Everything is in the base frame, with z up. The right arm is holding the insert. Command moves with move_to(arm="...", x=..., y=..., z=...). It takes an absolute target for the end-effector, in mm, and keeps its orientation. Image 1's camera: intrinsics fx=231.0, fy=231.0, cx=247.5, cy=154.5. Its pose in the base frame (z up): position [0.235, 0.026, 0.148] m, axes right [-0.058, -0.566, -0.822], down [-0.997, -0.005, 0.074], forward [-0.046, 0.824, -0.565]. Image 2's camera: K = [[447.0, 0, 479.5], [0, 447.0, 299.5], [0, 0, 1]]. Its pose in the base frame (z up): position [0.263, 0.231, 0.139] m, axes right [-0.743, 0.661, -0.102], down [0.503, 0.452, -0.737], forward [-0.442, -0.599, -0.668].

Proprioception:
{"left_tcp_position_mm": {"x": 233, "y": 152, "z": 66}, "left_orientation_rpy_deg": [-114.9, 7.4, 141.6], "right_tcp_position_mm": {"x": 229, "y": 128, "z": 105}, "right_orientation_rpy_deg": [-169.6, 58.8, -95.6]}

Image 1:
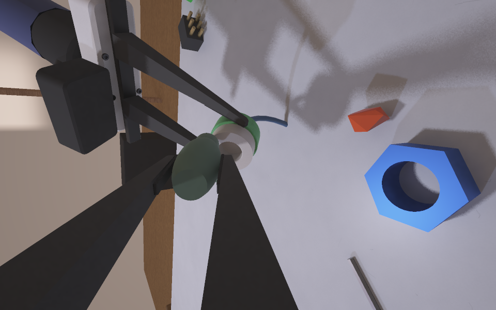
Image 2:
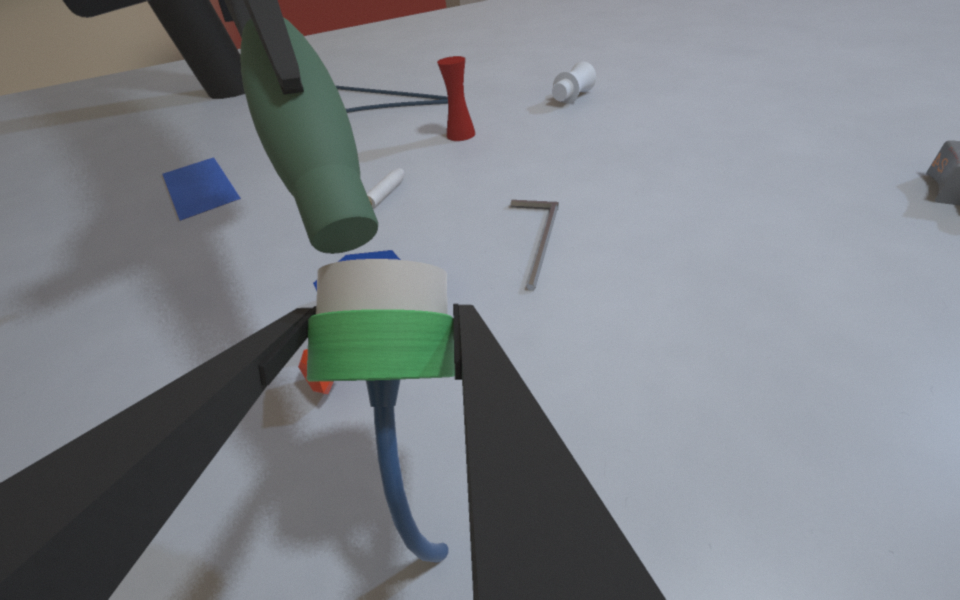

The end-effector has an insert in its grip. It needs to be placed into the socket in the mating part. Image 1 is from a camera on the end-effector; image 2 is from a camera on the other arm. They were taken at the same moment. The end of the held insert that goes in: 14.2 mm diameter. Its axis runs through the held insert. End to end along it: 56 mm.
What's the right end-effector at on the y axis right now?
128
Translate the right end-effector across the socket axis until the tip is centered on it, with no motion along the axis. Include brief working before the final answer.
Now at {"x": 229, "y": 128, "z": 105}
Move by {"x": -9, "y": -4, "z": -11}
x: 229 - 9 = 220
y: 128 - 4 = 124
z: 105 - 11 = 94
Answer: move_to(arm="right", x=220, y=124, z=94)
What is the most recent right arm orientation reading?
[-169.6, 58.8, -95.6]
